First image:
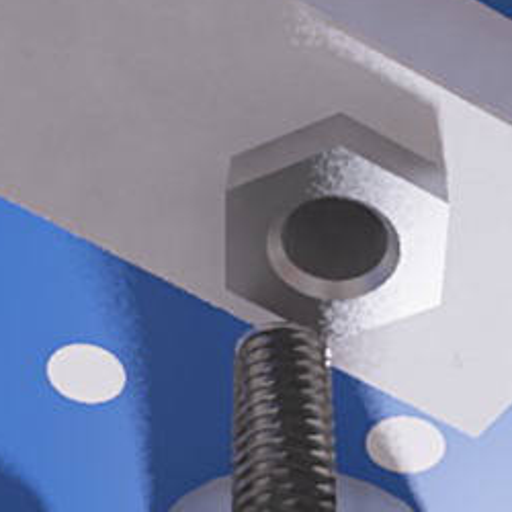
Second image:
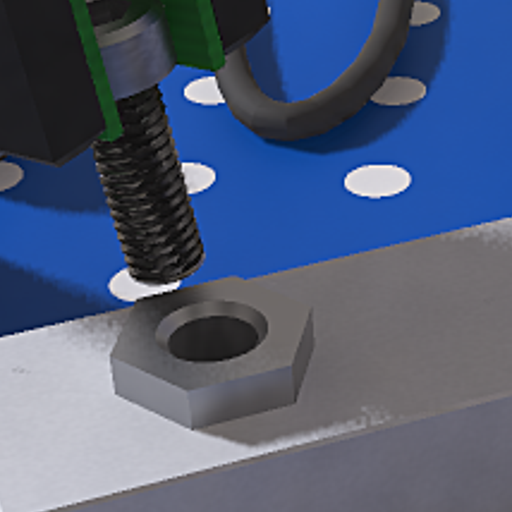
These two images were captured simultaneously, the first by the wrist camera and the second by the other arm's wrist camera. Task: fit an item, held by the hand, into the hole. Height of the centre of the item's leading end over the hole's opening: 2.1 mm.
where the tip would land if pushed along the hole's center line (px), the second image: (170,284)
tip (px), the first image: (282,350)

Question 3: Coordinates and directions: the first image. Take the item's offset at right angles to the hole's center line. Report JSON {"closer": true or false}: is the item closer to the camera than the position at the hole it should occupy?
{"closer": false}

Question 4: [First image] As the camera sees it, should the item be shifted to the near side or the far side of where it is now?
the near side
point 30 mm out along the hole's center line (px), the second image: (179,43)
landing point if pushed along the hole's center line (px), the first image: (283,331)
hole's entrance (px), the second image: (211,331)
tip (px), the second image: (167,265)
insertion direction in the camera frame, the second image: [0.03, 0.82, 0.58]
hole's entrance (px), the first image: (334,248)

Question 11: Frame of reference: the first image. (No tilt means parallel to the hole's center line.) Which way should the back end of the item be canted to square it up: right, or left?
It should be canted left.

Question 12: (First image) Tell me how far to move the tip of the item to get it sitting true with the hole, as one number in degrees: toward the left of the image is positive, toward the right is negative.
-5°

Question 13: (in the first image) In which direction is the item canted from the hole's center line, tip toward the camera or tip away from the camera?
toward
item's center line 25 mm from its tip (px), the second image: (101,34)

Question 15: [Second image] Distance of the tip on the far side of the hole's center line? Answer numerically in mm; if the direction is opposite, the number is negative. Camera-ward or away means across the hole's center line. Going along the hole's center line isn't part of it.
9

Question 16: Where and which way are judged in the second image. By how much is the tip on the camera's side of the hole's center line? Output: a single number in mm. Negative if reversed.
-9
